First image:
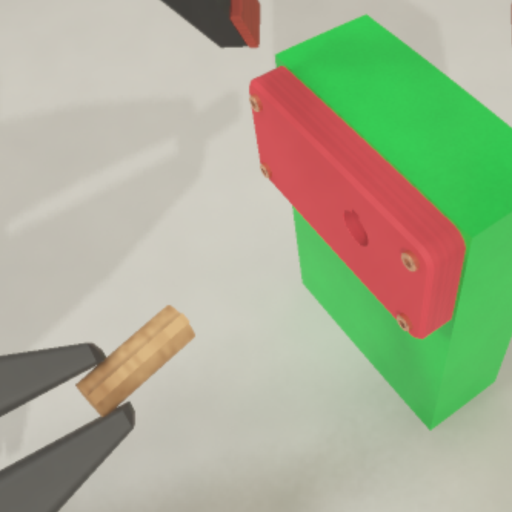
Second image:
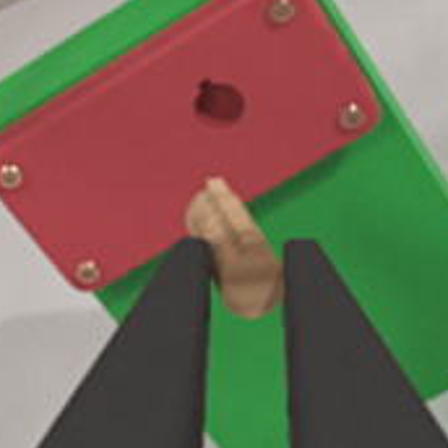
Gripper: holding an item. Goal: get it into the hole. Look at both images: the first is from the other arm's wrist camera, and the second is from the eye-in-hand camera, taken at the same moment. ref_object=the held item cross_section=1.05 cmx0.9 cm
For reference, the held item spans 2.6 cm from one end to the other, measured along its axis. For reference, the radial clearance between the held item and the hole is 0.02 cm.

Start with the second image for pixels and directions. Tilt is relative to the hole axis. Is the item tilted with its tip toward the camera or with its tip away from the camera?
It's tilted 8° with its tip away from the camera.
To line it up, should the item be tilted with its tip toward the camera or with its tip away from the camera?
Tilt it 8° with its tip toward the camera.
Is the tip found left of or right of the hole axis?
Left
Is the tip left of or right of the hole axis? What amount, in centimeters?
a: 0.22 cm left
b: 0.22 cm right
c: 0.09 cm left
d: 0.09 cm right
a
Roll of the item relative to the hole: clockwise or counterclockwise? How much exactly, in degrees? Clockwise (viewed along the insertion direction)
Clockwise, 32°
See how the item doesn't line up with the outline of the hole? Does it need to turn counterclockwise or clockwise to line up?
counterclockwise
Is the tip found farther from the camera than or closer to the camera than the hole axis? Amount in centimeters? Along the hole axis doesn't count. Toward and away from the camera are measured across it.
Closer, 0.25 cm
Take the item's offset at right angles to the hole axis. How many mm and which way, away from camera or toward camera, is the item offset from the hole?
2.5 mm toward the camera.
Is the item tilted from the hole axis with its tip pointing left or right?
Left
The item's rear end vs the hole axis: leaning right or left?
Right
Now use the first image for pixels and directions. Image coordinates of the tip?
(181, 321)
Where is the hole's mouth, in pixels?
(355, 228)
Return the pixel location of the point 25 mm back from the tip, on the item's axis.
(93, 398)
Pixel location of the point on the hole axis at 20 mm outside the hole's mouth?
(283, 271)
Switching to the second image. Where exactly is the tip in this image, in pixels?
(215, 216)
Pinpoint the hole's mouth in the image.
(219, 107)
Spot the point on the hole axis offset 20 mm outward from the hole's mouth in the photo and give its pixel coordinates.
(223, 154)
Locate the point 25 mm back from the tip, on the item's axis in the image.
(252, 282)
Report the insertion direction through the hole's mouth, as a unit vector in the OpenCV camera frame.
[-0.05, -0.38, 0.92]
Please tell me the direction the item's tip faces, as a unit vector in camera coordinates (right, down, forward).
[-0.21, -0.23, 0.95]
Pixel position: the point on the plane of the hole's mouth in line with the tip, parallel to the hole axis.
(206, 96)
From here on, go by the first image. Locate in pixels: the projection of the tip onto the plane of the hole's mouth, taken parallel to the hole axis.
(353, 217)
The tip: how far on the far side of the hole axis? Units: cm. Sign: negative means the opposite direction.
-0.23
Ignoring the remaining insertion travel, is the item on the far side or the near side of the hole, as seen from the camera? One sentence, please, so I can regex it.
It is on the near side.
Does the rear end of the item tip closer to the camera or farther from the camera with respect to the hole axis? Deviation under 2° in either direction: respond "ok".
Closer
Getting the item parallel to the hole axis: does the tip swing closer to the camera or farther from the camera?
Closer
